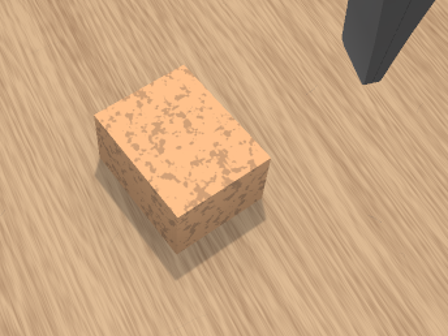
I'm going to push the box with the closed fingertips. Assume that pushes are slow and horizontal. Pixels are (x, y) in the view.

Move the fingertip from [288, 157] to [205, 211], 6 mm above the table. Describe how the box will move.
It slides, and turns clockwise by about 40° (seen from above).
